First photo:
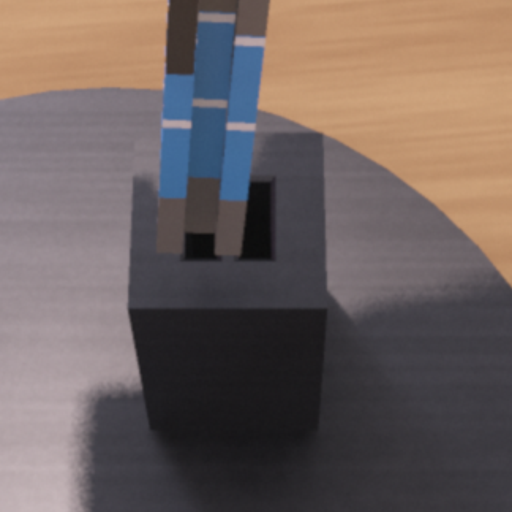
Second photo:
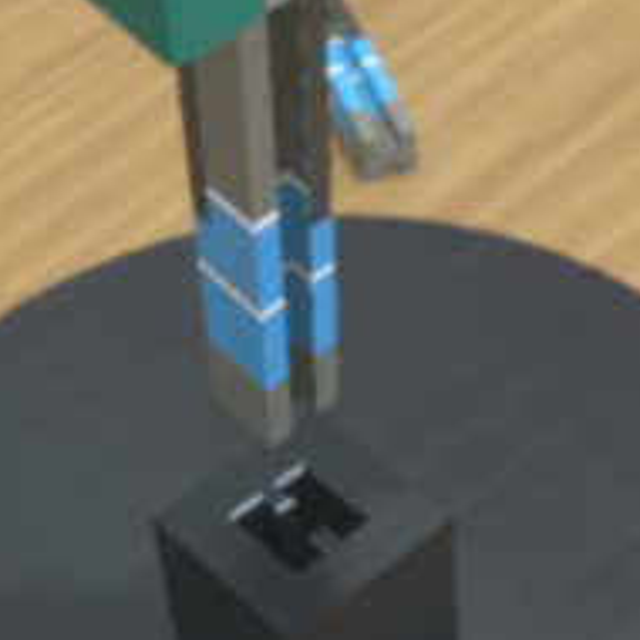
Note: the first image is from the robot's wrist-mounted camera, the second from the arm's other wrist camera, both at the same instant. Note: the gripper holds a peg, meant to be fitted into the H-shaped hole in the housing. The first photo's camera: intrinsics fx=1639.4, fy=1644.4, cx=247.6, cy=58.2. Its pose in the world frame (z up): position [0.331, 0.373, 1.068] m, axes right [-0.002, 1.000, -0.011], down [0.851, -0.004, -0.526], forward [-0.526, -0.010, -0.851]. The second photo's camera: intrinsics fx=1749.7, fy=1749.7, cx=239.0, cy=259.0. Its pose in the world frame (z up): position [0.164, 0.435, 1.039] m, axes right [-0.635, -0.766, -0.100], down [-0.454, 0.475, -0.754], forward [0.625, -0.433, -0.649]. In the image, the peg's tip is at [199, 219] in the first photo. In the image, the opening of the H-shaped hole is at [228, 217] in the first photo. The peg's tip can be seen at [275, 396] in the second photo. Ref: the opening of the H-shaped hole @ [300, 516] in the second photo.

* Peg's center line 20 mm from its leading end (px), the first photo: [209, 89]
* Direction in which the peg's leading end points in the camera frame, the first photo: [-0.07, 0.66, 0.75]
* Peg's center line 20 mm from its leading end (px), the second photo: [265, 263]
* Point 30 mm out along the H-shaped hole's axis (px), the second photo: [273, 282]
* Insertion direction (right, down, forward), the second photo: [0.10, 0.75, 0.65]
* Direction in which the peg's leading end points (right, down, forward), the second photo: [0.06, 0.63, 0.77]
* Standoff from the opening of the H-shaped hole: 10.6 mm
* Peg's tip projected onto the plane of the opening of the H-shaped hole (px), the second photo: [284, 471]
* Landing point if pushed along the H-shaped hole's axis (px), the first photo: [202, 264]

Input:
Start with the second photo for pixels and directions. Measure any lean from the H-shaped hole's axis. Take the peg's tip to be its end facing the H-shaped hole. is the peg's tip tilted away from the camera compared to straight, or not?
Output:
yes

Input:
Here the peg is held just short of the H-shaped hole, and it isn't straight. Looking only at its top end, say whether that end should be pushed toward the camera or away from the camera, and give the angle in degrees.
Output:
Away from the camera, 10°

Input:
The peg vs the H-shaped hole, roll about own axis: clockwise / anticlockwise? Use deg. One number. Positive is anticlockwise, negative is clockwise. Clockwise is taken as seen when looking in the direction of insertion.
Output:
0

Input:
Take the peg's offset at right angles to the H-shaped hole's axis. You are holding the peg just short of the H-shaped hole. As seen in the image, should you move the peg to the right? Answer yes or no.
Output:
Yes

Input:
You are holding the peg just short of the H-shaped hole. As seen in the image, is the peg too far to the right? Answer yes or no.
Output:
No

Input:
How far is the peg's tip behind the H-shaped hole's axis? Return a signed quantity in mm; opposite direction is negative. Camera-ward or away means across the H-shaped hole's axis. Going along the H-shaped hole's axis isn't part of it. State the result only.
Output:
+5.9

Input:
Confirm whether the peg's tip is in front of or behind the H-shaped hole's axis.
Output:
Behind

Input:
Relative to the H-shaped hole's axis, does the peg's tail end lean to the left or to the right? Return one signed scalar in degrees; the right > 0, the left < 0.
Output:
+2

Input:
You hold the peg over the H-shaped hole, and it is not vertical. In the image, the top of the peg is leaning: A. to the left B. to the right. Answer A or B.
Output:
B

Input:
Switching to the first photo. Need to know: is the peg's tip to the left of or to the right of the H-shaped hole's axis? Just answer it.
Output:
Left

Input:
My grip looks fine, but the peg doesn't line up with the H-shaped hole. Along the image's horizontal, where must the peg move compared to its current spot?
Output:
To the right of it.
